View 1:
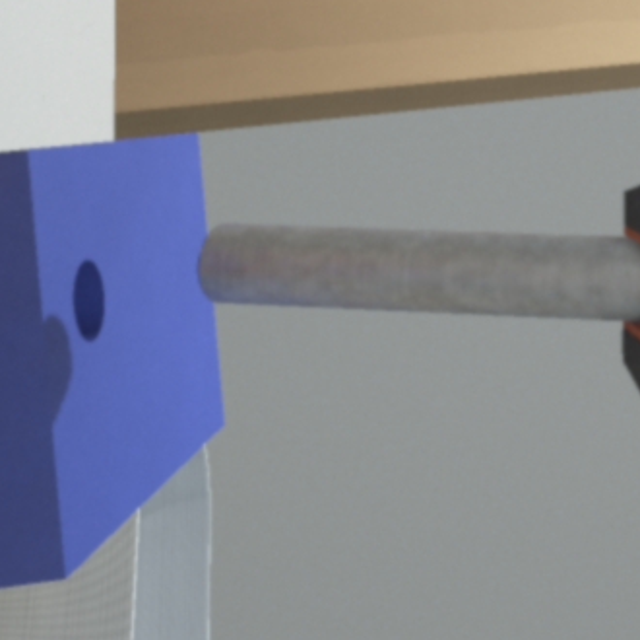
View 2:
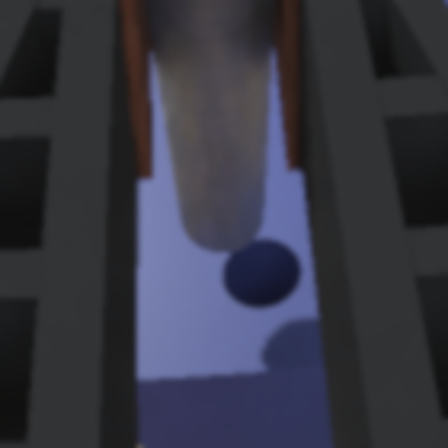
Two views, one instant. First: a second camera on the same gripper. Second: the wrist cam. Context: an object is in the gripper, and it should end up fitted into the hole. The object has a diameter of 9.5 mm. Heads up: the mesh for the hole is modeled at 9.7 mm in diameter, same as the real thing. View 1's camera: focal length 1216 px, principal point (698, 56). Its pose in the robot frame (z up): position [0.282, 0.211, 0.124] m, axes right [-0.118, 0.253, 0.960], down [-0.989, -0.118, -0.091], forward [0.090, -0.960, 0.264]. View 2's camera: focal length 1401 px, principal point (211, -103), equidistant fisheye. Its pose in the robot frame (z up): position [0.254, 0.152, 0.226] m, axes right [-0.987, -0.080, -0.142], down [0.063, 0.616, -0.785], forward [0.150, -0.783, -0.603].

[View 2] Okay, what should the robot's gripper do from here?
Tilt the object's back end 3° left and 17° farther from the camera, pivoting on its tip. Shift the object 3 mm right. Then slide it straight in.

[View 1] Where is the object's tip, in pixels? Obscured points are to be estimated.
(216, 262)

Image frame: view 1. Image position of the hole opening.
(89, 300)

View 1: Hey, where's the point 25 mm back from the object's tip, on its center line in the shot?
(414, 270)

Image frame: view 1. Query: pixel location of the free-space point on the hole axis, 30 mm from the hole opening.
(348, 270)

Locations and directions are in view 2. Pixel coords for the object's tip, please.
(222, 214)

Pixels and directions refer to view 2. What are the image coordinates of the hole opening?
(261, 273)

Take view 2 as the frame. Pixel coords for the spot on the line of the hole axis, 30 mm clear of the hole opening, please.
(228, 136)

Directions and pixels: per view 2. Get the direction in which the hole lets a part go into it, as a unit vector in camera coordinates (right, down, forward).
[0.14, 0.69, 0.71]

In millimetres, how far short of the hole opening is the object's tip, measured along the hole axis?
15 mm

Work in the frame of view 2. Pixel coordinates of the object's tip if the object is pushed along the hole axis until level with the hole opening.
(238, 275)

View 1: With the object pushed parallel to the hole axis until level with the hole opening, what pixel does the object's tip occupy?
(87, 277)

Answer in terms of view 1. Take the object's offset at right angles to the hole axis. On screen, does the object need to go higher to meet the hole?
No

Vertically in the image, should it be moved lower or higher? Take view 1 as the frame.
Lower

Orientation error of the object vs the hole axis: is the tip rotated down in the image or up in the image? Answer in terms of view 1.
Up

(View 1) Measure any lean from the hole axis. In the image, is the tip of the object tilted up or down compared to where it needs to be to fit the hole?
up
